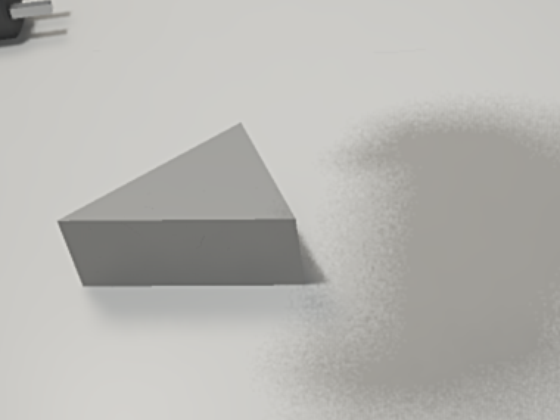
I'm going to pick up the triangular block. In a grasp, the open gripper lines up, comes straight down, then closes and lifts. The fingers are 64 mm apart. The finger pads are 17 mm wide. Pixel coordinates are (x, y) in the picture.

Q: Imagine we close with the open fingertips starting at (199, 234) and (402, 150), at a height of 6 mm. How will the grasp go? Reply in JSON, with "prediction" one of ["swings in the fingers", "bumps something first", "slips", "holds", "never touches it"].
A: {"prediction": "bumps something first"}
